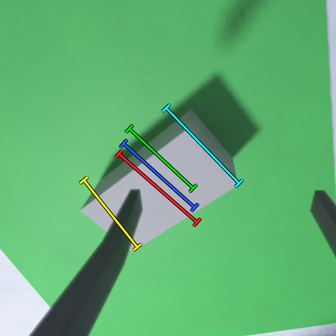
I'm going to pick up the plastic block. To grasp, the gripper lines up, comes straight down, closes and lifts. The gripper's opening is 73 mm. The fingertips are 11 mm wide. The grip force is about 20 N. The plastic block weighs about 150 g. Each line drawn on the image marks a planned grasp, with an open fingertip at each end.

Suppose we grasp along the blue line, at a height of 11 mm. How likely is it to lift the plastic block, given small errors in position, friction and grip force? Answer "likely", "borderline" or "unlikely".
likely
